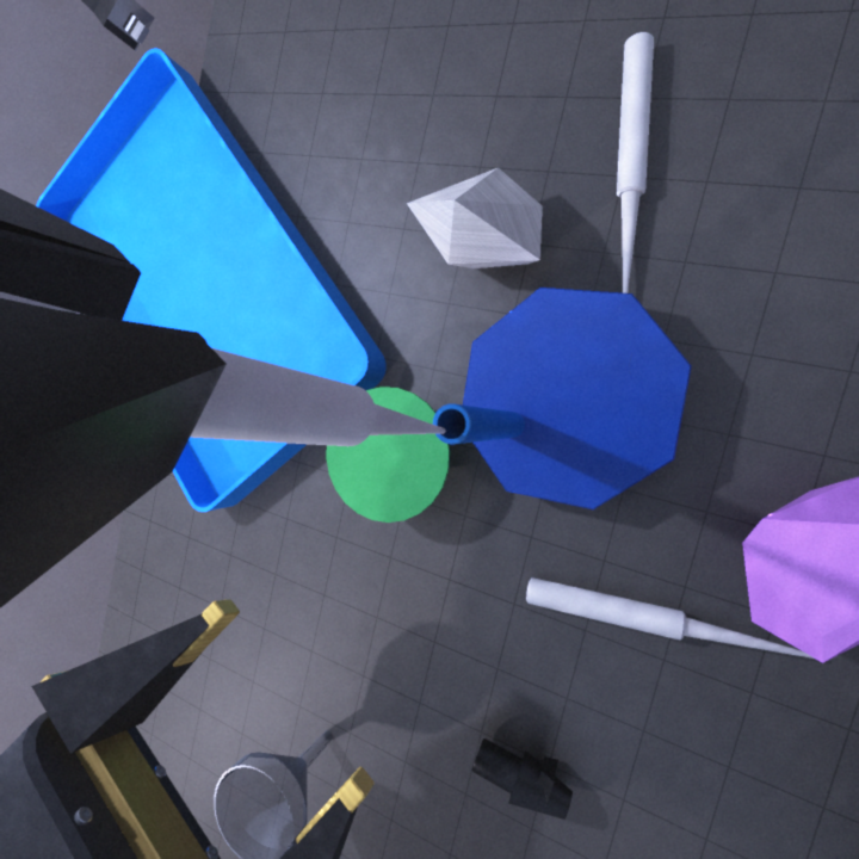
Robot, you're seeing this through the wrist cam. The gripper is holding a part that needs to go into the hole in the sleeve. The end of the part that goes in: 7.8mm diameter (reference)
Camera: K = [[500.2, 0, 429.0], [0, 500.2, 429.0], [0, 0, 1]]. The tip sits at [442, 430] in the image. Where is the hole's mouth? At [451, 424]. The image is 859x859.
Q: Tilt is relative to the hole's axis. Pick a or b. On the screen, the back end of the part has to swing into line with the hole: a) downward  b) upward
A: a
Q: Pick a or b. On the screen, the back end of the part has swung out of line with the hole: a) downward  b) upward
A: b
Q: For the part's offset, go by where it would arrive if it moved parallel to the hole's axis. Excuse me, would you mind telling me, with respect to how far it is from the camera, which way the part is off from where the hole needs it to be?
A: Too far from the camera
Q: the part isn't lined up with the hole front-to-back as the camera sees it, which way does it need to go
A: forward, toward the camera
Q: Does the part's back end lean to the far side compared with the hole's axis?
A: yes
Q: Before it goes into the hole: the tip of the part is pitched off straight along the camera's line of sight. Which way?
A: Toward the lens
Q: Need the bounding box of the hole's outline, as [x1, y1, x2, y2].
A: [437, 408, 465, 439]
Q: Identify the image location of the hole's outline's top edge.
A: [451, 408]
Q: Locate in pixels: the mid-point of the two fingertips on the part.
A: [147, 355]
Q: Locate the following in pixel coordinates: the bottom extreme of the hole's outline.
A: [451, 439]
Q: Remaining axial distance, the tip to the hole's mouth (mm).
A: 3 mm
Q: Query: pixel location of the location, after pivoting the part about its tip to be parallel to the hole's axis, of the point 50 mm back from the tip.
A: [357, 433]
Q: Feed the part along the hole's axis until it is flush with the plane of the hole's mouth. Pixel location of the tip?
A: [445, 430]
